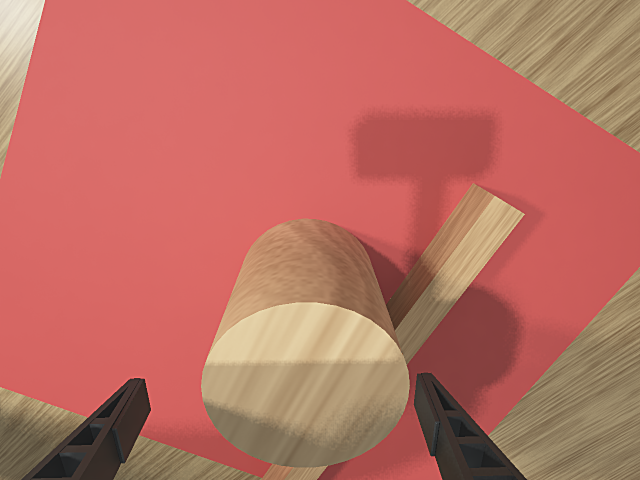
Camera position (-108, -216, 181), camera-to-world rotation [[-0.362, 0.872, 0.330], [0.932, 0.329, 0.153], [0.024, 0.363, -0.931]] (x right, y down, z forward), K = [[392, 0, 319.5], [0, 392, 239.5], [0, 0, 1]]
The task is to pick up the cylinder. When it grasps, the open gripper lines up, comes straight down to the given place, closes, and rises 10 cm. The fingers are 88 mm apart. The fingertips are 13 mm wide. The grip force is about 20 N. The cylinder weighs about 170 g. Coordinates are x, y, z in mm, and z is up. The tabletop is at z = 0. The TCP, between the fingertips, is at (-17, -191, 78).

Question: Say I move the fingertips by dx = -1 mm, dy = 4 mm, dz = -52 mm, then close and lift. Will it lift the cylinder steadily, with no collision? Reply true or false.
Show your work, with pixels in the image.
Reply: Open fingertips: (202, 311) and (396, 308)
Their height above the table: 27 mm
Way in: clear.
The fingers overlap it by 53 mm from their tips.
Width at the pads: 67 mm
Once gripped, the pads press on it head-on.
Weight: about 170 g
Center of mass: (306, 324), 1 mm horizontally from the middle of where it's gripped
The pads can hold that.
Answer: true

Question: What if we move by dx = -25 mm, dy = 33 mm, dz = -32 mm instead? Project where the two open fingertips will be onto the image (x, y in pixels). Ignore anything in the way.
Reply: (277, 310) and (496, 307)

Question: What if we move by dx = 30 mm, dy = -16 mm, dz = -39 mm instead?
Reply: (131, 370) and (330, 367)

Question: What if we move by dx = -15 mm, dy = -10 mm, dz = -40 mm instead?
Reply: (170, 287) and (385, 285)

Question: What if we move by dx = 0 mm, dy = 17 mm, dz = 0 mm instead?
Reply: (198, 407) and (458, 402)

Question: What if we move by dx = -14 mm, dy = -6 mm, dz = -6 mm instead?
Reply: (148, 342) and (414, 338)
